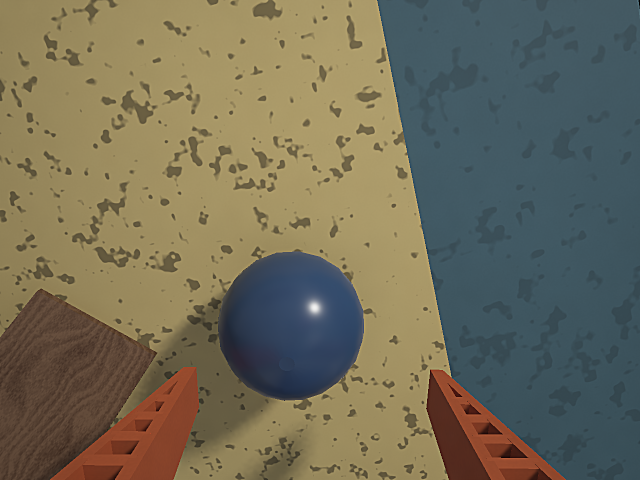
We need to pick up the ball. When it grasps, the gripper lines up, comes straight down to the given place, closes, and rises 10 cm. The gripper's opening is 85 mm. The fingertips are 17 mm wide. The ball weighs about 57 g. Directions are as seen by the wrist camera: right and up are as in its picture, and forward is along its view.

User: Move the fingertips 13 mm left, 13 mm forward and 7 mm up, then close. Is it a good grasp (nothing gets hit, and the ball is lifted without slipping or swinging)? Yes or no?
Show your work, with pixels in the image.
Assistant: Open fingertips: (173, 358) and (386, 360)
Their height above the table: 30 mm
Way in: clear.
The fingers overlap it by 25 mm from their tips.
Width at the pads: 53 mm
Once gripped, the pads press on it about 20° from head-on.
Weight: about 57 g
Center of mass: (291, 323), 15 mm horizontally from the middle of where it's gripped
The pads can hold that.
Answer: Yes

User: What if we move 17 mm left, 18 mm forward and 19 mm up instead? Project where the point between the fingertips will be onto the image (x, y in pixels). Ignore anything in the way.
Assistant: (273, 325)

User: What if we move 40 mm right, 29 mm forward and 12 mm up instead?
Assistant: (406, 337)

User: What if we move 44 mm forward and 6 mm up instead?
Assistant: (314, 343)

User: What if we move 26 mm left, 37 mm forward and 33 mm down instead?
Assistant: (257, 430)

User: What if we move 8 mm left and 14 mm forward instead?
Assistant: (293, 375)

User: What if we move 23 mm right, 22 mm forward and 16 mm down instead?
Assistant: (368, 408)
